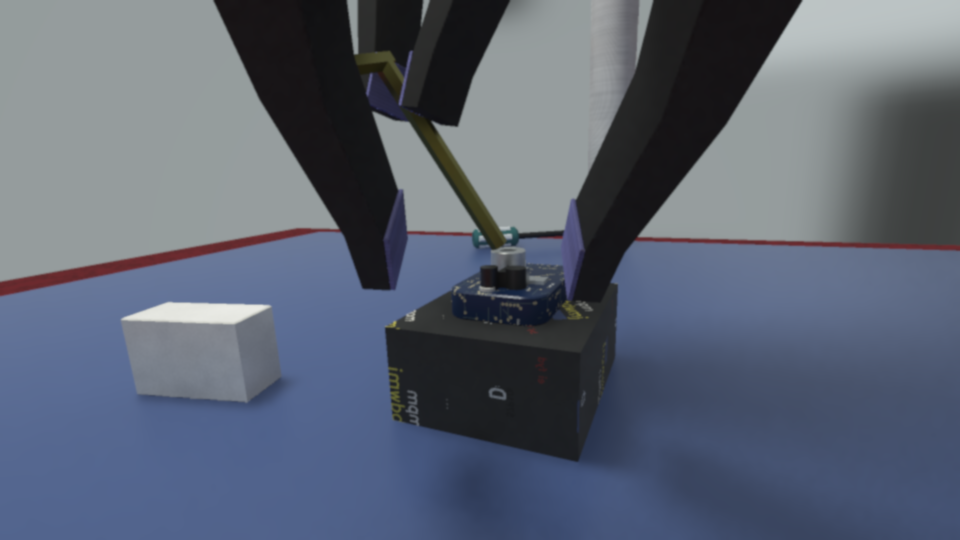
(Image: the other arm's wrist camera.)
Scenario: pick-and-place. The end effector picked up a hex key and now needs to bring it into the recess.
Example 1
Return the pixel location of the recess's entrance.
[508, 249]

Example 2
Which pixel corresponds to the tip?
[500, 246]

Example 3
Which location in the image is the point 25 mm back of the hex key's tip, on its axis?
[467, 194]

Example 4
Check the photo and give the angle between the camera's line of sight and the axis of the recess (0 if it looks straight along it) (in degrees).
80 degrees

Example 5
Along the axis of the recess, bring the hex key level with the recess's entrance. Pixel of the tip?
[500, 251]

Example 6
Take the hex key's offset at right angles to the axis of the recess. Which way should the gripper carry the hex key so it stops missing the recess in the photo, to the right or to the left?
It should carry it to the right.

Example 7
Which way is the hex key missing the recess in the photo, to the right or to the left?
It's missing it to the left.

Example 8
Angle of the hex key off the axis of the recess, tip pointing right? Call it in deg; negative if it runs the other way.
31

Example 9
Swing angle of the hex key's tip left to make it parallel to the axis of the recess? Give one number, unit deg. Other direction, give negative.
31

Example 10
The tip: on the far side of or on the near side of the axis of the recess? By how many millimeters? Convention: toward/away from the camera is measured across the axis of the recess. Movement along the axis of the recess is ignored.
Unclear from this view: probably between 12.0 mm to the near side and 1.0 mm to the near side. I'd look again from closer, or from another side.

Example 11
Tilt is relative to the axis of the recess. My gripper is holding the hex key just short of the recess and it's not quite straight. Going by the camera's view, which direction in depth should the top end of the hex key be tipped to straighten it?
Away from the camera

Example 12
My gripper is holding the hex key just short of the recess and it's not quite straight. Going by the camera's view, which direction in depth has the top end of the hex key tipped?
Toward the camera
